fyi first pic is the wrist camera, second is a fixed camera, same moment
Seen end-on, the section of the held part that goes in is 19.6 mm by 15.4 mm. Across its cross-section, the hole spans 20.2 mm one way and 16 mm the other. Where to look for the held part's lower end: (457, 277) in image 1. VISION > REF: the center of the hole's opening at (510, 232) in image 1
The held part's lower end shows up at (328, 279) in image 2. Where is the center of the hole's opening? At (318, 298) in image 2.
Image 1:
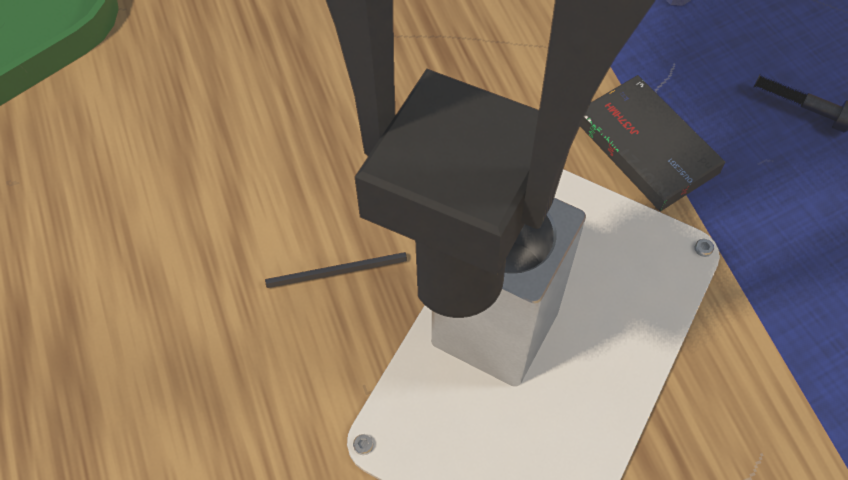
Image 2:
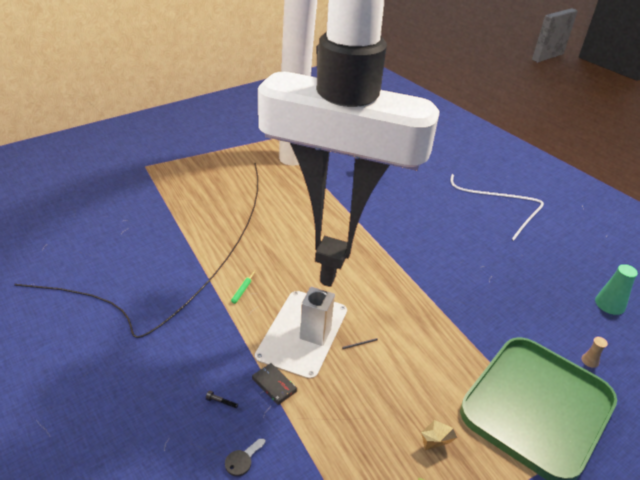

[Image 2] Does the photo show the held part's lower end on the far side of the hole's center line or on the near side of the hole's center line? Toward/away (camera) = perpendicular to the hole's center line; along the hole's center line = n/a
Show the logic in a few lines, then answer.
Image 2: tip at (328, 279), hole at (318, 298)
Image 1: tip at (457, 277), hole at (510, 232)
Let g be the gap along the axis, d the offset away from image 2's camera, and s the offset to the right in image 2
s ≈ 8.9 mm
In image 2 it looks 19.6 mm out along the axis: 0.71 g + 0.71 d - 0.01 s = 19.6
In image 1 it looks -11.3 mm out along the axis: 0.5 g - 0.87 d + 0.03 s = -11.3
Solving: g = 9.2 mm, d = 18.6 mm
So: Far side
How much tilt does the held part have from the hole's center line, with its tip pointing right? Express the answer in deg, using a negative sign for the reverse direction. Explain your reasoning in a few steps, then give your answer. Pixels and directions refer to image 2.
Tip at (328, 279)
30 mm back along its center line: (331, 258)
If it were straight, that would be at (330, 257)
The difference has a component of 0.8 px right
At about 1.01 px/mm, that's 0.8 / 1.01 = 0.8 mm
Its back end leans asin(0.8 / 30) = 2° that way, so its tip points left
So: -2
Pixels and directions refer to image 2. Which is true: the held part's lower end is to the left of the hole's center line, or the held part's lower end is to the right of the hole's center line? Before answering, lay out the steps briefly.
Tip at (328, 279), hole at (318, 298)
Gap along the axis ≈ 9.2 mm
Pushed straight in, it lands at (328, 286)
Its miss has a component of 8.7 px right
Scale that way ≈ 0.98 px/mm
Offset = 8.7 / 0.98 = 8.9 mm
So: Right
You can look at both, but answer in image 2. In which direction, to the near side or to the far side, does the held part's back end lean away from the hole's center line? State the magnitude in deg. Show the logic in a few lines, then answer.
If it were straight, the held part would be seen about 47° from end-on
It's seen about 44° from end-on
Its back end leans 47 - 44 = 3° to the near side, so its tip points to the far side
So: Near side, 3°
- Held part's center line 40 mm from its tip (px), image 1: (460, 165)
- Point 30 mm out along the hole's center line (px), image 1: (521, 159)
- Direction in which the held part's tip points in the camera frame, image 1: [0.02, 0.53, 0.85]
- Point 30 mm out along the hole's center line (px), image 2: (320, 276)
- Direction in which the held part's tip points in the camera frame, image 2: [-0.08, 0.74, 0.67]
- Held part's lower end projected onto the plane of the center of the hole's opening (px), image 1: (456, 296)
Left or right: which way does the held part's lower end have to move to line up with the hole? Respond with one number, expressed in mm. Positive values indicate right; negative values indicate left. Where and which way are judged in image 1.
10.3
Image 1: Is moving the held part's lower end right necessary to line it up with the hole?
Yes
